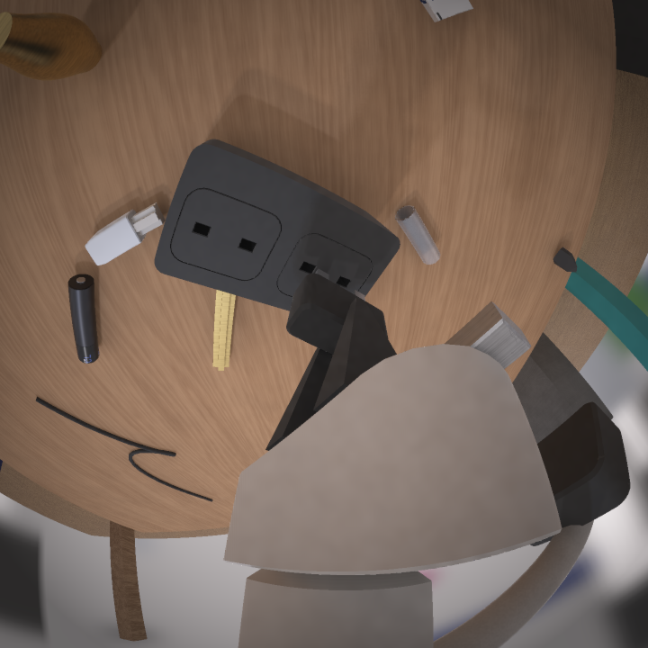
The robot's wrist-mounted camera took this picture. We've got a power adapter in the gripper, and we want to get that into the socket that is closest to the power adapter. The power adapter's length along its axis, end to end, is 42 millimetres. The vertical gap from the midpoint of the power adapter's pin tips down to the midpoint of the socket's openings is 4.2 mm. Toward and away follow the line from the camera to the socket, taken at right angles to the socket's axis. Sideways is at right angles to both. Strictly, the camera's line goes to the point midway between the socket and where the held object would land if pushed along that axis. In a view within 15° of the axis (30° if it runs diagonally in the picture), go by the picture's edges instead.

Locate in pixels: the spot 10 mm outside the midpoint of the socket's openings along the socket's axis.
(332, 285)
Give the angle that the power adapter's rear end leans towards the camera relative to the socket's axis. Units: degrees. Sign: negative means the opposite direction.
10
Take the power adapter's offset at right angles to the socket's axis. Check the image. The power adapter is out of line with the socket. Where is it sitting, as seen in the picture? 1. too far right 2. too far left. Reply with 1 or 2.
1
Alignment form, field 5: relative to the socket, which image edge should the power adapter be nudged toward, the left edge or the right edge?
Left edge
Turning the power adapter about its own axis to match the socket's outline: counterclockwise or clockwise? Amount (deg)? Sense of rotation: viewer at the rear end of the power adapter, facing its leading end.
1° counterclockwise
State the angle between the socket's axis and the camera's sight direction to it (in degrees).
35
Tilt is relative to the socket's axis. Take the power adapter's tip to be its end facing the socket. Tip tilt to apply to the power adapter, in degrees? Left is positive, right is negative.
+16°
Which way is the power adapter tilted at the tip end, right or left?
Right
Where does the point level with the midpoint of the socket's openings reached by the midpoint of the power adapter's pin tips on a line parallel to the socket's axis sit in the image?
(337, 280)
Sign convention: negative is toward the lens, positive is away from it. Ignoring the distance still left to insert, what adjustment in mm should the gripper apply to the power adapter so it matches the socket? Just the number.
-6.1
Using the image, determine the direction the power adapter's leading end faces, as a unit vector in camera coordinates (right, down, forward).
[0.05, -0.64, 0.77]
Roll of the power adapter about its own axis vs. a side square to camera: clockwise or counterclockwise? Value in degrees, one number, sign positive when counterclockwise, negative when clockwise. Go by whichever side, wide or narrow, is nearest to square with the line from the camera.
-34
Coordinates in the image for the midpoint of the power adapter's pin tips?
(340, 284)
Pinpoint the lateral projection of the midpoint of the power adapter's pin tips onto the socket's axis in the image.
(328, 279)
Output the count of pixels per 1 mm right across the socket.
2.0
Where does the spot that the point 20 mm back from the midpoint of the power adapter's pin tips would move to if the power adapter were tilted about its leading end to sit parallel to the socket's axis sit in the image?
(353, 307)
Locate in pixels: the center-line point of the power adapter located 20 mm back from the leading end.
(339, 307)
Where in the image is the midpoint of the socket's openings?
(326, 275)
